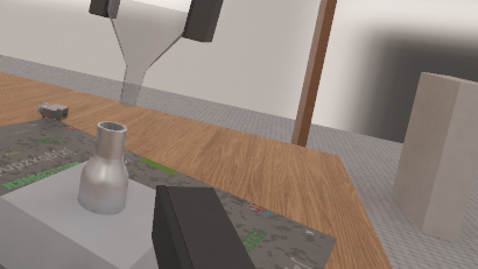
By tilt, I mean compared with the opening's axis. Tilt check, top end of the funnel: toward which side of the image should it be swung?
Left

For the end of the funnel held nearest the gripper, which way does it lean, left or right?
right

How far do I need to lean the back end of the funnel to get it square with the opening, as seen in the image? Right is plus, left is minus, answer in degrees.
-5°

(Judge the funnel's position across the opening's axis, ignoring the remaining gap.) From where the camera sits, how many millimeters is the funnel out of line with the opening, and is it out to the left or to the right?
8 mm, to the right
